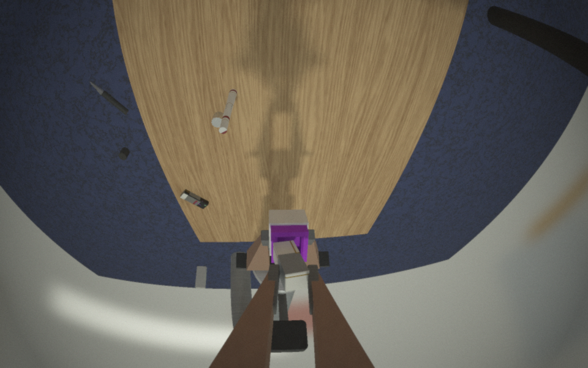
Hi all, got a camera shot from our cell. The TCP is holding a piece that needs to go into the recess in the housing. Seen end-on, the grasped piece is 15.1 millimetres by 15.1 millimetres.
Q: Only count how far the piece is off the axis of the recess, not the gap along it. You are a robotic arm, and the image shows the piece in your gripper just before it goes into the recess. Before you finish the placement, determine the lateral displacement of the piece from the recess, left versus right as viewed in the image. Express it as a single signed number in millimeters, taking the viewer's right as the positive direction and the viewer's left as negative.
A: -5 mm
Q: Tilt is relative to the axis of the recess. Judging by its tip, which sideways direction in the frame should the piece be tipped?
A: Right
